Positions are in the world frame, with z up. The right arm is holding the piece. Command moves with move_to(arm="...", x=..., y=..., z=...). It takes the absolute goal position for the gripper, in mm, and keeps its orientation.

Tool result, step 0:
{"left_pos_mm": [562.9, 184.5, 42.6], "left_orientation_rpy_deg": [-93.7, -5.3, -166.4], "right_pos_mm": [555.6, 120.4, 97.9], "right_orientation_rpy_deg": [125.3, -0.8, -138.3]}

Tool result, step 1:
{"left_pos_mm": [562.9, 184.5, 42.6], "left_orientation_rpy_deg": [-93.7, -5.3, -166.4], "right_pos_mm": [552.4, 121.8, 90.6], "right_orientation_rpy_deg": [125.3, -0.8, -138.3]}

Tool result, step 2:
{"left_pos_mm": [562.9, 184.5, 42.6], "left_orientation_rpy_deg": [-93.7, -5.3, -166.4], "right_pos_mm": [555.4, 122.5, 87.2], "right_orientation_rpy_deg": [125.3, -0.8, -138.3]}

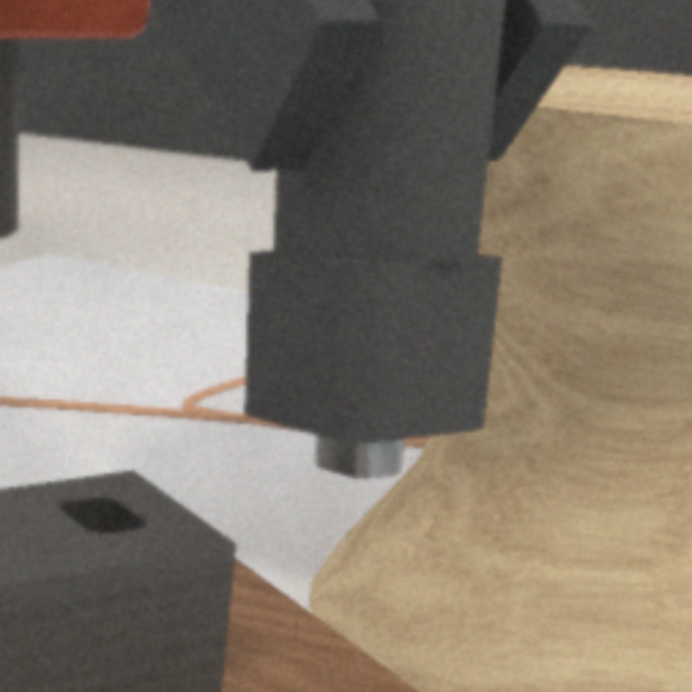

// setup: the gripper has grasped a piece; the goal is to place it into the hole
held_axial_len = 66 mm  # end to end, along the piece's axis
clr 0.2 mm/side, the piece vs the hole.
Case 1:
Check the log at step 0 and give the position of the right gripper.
[555.6, 120.4, 97.9]
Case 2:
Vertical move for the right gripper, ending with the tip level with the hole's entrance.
move_to(arm="right", x=555.4, y=122.5, z=81.1)
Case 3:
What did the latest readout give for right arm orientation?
[125.3, -0.8, -138.3]
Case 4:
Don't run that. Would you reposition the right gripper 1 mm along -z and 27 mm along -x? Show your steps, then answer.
Now at [555.4, 122.5, 87.2]
Move by [-27.0, 0.0, -1.0]
x: 555.4 - 27.0 = 528.4
y: 122.5 + 0.0 = 122.5
z: 87.2 - 1.0 = 86.2
Answer: move_to(arm="right", x=528.4, y=122.5, z=86.2)
